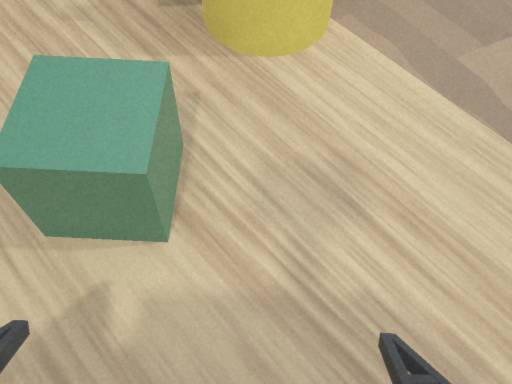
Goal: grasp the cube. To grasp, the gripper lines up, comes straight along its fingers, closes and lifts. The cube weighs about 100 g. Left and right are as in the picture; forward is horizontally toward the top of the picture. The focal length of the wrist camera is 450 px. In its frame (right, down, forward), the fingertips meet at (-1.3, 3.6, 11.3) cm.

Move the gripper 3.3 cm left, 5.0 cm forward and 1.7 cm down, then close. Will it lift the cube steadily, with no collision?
No
